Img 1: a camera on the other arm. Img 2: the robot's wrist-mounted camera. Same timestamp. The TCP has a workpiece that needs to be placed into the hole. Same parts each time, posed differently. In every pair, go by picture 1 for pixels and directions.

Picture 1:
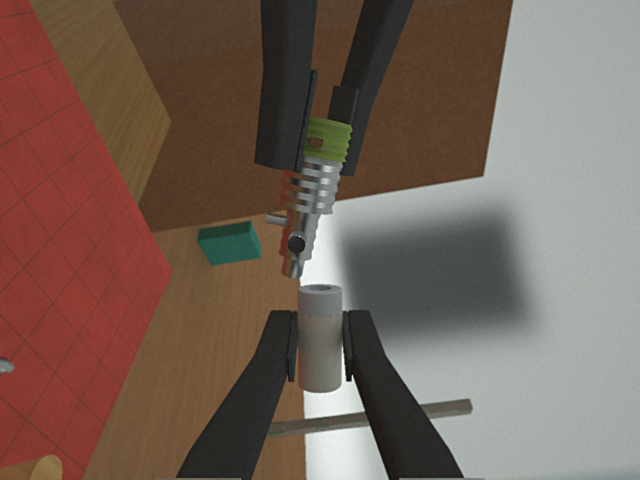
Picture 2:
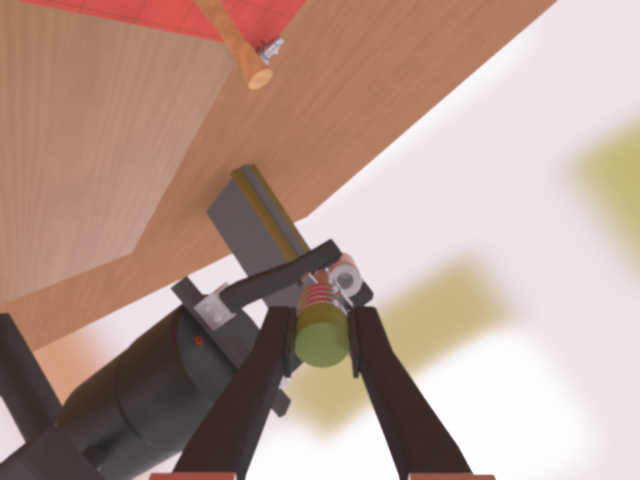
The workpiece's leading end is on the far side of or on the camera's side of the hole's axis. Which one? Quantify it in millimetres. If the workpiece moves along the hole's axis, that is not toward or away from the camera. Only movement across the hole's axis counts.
camera's side, 5.9 mm

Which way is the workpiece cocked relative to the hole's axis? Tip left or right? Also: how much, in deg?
left, 11.1 degrees

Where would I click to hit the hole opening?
[319, 288]

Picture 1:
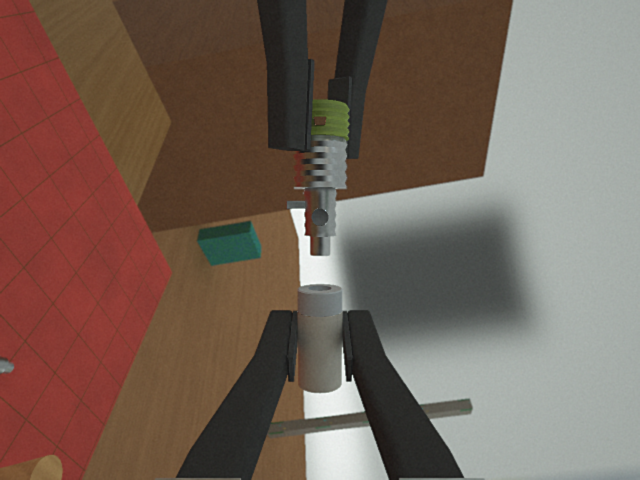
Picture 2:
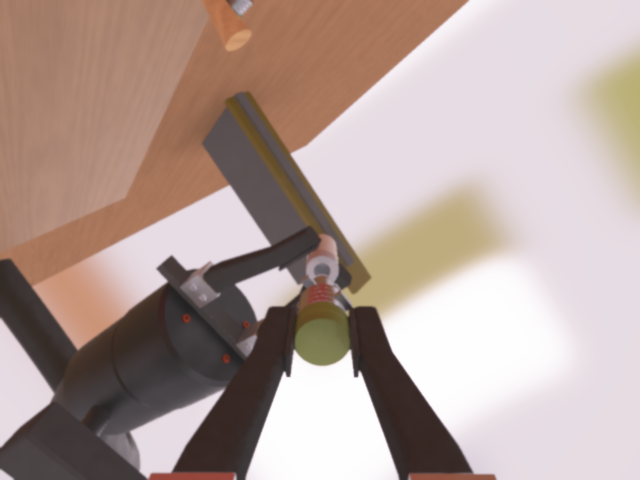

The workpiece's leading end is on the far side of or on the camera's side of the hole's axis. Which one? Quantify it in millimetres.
0.0 mm

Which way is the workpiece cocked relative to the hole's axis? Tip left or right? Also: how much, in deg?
0.0 degrees

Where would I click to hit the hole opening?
[319, 288]

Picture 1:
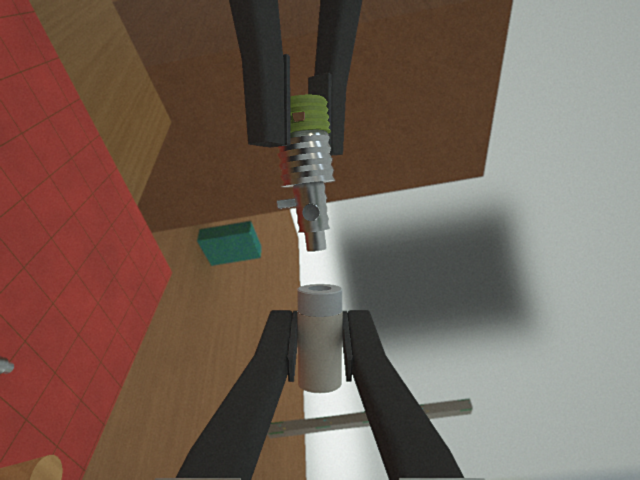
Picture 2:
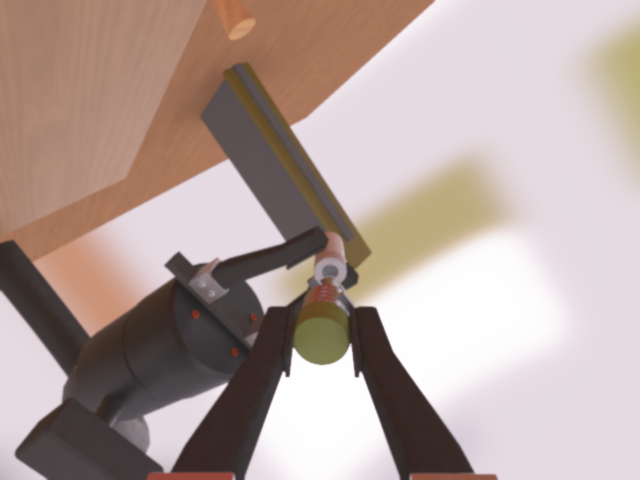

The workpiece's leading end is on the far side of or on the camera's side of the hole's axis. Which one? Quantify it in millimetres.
far side, 0.6 mm

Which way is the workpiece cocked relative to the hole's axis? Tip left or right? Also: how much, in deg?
right, 7.1 degrees

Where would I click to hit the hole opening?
[319, 288]

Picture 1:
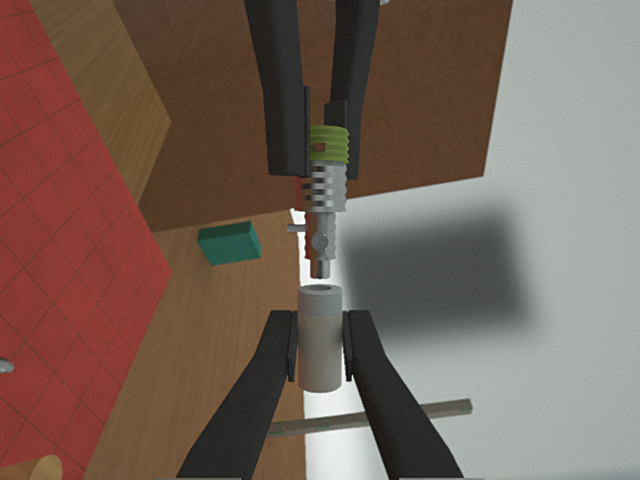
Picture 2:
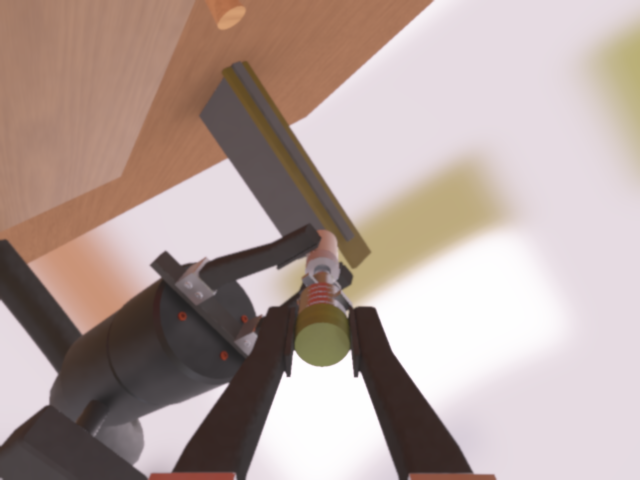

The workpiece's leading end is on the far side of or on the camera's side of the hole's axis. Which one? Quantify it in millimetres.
0.0 mm

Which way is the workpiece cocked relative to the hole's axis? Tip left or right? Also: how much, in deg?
0.0 degrees

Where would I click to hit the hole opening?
[319, 288]

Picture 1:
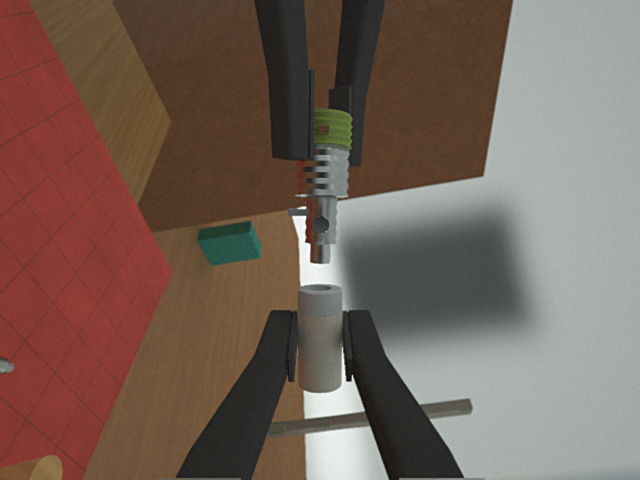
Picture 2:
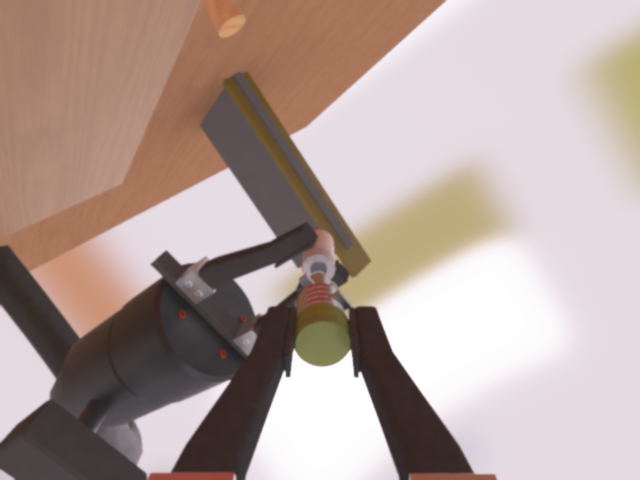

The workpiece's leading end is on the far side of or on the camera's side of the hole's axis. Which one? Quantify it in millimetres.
0.0 mm

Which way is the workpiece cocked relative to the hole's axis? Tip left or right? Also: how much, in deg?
left, 1.5 degrees

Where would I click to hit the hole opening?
[319, 288]

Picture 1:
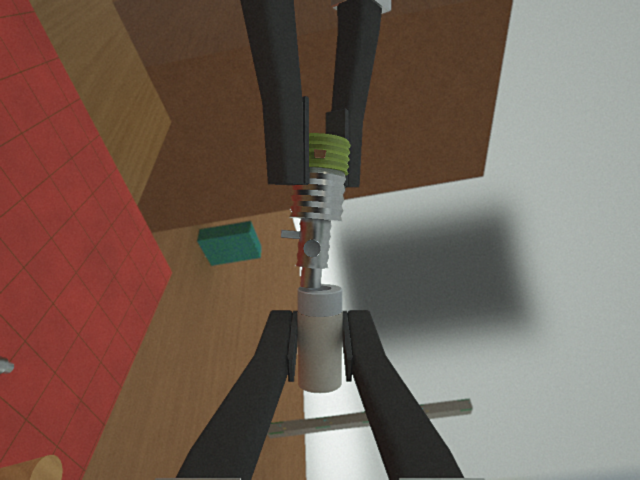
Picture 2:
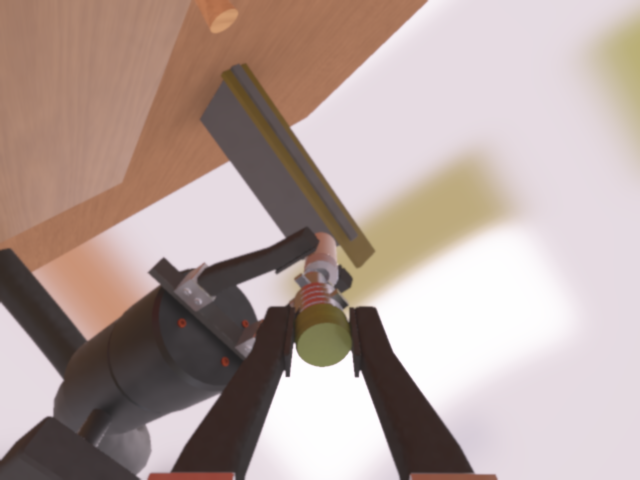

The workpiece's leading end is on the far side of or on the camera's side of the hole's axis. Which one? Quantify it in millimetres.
camera's side, 2.7 mm

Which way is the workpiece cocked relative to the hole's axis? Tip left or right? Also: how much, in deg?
left, 4.6 degrees

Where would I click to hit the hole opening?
[319, 288]
